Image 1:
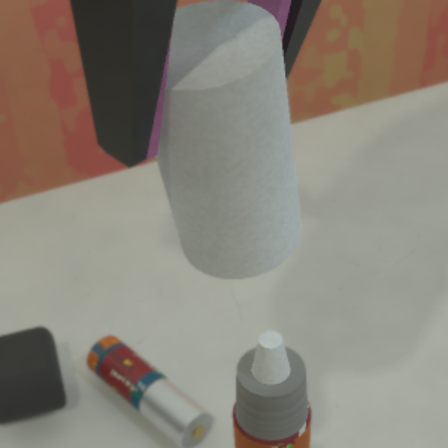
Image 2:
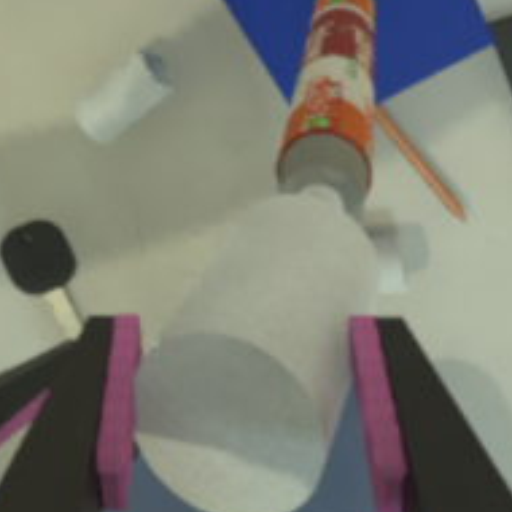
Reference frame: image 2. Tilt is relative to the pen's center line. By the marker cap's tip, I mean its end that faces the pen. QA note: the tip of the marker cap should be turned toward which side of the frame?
Left

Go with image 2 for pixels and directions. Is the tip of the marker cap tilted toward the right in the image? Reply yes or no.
yes

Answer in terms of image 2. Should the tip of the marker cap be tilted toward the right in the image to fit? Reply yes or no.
no

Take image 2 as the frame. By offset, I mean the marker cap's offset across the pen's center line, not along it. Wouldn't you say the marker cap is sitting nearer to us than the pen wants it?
Yes

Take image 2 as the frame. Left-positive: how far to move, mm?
-1 mm

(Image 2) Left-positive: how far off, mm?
1 mm
